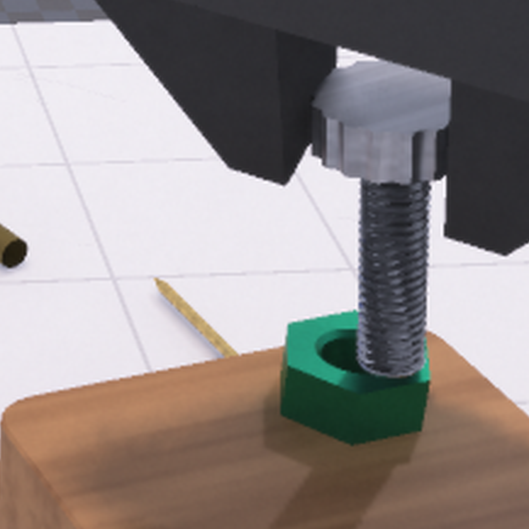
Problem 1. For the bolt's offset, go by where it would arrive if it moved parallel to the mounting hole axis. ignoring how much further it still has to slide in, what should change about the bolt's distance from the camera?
make it farther
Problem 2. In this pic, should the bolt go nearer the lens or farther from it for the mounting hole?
Farther
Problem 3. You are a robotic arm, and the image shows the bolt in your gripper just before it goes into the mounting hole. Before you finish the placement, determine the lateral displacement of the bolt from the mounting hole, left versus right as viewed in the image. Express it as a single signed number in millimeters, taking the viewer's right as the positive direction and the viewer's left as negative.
+4 mm
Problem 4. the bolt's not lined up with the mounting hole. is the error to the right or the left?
to the right
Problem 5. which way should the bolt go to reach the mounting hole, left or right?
left
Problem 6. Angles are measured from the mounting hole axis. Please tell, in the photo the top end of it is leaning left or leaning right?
left
